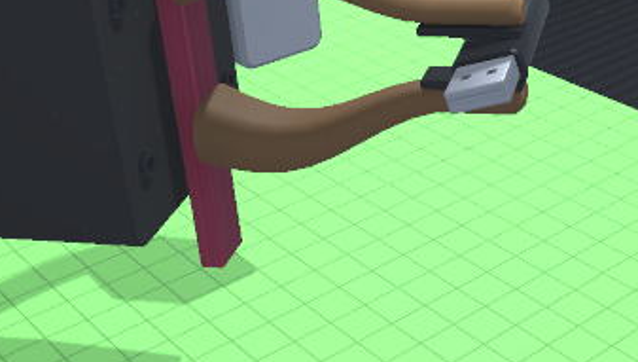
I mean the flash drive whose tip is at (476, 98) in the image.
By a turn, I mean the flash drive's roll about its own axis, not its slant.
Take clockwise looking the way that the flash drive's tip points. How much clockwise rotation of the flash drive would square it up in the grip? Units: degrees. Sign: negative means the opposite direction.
-15.1
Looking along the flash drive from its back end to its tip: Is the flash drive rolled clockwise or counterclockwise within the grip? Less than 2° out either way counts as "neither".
Clockwise
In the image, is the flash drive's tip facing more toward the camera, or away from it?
Toward
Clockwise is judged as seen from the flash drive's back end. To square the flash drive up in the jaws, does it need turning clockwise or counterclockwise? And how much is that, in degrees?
Counterclockwise, 15.1°
